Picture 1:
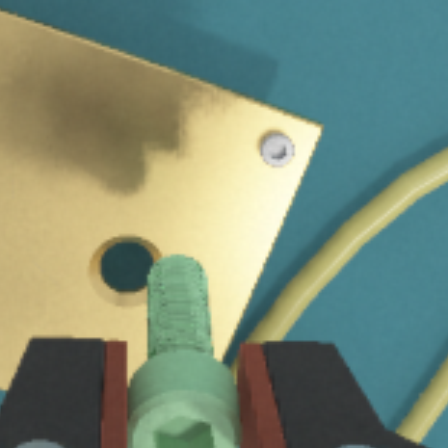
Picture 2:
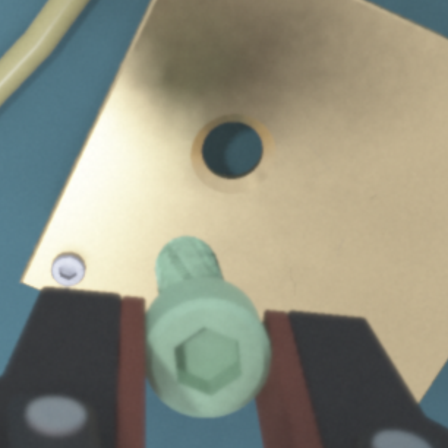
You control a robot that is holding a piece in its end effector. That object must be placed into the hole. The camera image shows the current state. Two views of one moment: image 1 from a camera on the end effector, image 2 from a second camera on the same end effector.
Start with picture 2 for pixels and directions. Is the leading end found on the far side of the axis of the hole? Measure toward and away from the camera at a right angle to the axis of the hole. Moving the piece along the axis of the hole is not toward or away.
Yes

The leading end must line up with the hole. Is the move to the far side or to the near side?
Near side

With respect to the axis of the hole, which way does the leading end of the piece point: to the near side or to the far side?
Far side

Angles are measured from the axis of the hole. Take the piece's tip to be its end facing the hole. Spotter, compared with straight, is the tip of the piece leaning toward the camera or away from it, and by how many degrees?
Away from the camera, 9°
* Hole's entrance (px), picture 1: [127, 271]
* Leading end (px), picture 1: [177, 278]
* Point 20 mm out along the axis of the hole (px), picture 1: [127, 328]
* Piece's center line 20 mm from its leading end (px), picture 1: [181, 370]
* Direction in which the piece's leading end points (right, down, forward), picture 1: [0.04, -0.50, 0.86]
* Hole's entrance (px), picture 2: [233, 154]
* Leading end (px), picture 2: [186, 265]
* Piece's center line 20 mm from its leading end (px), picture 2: [198, 318]
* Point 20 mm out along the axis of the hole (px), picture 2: [245, 209]
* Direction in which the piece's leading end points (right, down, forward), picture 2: [0.01, -0.23, 0.97]
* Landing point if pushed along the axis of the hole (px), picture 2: [181, 201]
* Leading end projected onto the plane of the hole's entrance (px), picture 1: [171, 224]
